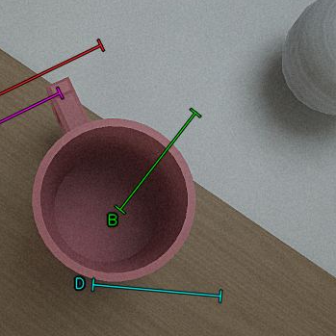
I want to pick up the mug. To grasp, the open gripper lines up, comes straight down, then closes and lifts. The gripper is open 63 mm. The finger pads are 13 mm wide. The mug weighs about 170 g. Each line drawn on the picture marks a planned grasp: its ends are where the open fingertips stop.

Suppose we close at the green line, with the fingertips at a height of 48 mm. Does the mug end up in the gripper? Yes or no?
Yes
